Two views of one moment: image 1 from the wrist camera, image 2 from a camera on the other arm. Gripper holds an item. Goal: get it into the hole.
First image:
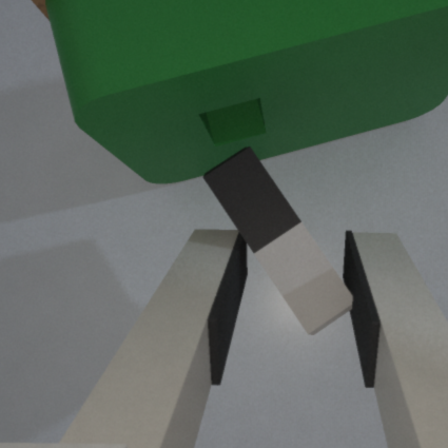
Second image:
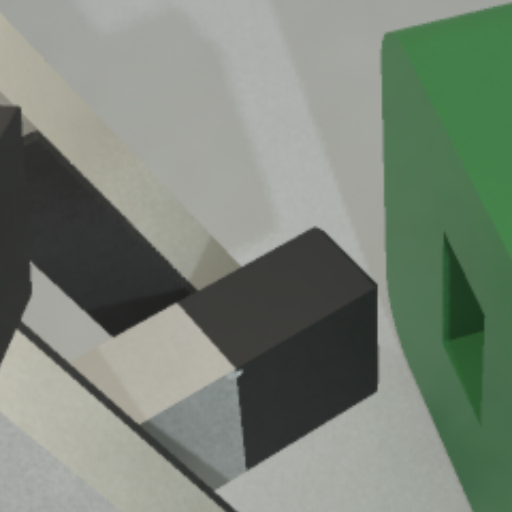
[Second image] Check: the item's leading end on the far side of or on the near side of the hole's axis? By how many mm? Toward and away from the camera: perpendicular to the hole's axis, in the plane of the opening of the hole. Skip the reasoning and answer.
1.7 mm to the near side
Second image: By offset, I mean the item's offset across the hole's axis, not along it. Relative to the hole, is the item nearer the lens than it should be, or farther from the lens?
Nearer
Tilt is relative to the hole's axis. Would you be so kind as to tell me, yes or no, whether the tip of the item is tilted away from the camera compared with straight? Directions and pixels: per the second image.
Yes
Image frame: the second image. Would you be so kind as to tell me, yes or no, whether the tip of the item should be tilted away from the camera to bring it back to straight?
No
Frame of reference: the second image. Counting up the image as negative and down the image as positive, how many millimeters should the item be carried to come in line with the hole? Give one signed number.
+5.8 mm
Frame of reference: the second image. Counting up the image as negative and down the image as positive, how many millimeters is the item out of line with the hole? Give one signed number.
-5.8 mm
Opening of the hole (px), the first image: [235, 124]
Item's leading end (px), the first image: [231, 172]
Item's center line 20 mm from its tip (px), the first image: [282, 248]
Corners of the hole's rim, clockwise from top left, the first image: [198, 114], [260, 97], [266, 133], [215, 146]
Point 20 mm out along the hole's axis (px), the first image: [258, 208]
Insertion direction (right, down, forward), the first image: [-0.27, -0.96, 0.08]
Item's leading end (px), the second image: [352, 307]
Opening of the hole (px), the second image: [462, 329]
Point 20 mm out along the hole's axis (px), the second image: [294, 376]
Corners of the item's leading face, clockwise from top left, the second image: [325, 231], [377, 284], [378, 379], [329, 328]
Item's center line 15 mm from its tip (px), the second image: [241, 371]
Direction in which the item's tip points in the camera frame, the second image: [0.79, -0.45, 0.41]
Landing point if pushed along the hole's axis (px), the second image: [452, 280]
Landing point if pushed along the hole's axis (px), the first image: [216, 120]
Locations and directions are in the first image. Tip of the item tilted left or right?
Left
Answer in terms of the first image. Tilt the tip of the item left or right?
Right
